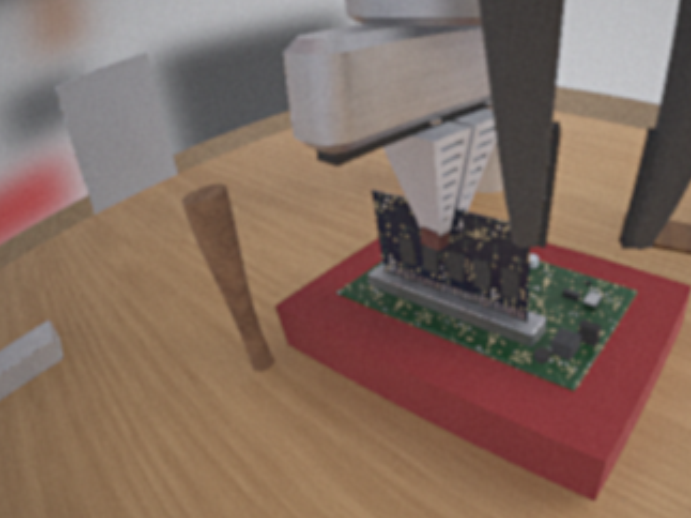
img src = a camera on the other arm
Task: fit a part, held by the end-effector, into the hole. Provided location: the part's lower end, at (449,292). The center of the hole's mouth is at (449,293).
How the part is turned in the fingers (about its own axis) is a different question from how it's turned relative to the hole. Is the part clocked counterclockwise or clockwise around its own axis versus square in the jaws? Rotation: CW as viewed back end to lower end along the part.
counterclockwise

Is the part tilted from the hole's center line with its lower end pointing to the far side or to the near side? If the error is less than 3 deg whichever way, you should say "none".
none
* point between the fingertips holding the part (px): (442,239)
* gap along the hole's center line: 0.9 mm
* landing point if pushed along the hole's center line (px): (449,293)
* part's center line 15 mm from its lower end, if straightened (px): (447,265)
